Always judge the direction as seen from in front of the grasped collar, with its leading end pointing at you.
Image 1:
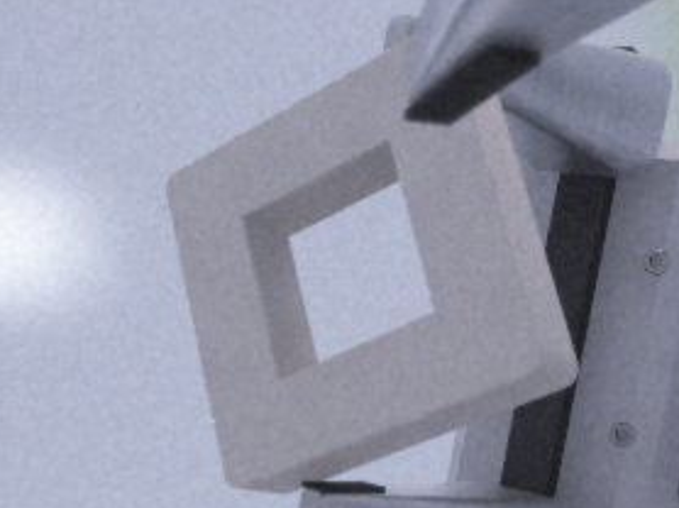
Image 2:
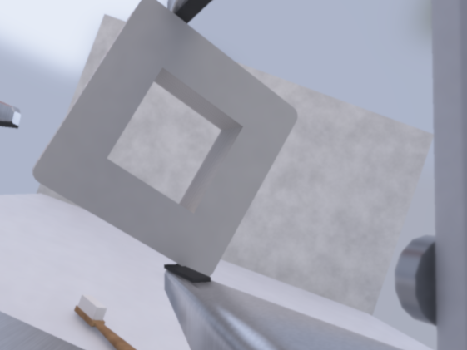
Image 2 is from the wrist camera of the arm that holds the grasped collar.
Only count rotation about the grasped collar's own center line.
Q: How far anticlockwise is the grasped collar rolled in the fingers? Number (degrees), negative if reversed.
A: 30
